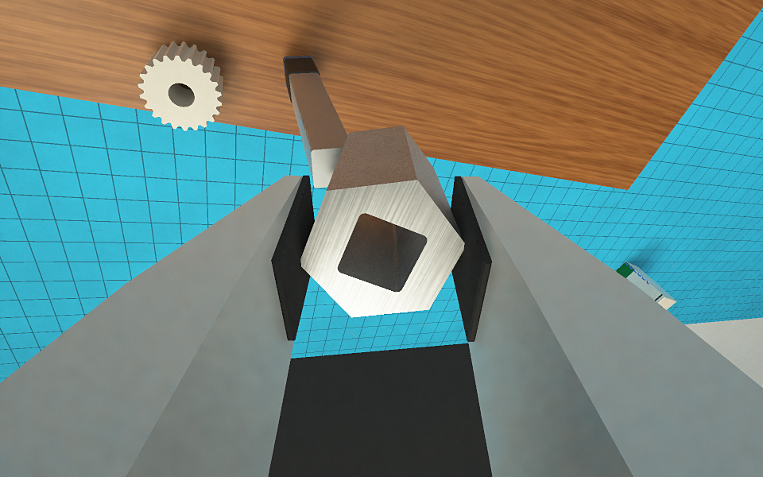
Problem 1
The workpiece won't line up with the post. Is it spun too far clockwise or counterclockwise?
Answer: It's spun 22° too far clockwise.
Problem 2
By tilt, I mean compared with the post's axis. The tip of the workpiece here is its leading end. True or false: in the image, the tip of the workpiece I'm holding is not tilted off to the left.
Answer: True
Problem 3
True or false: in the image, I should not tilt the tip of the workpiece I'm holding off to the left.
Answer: False
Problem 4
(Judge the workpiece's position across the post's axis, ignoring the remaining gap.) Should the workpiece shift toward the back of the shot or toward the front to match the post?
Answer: Toward the front
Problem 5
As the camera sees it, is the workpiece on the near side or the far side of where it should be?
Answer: the far side
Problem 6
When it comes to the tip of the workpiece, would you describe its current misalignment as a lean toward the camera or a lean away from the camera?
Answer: Away
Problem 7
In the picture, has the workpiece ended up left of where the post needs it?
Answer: No
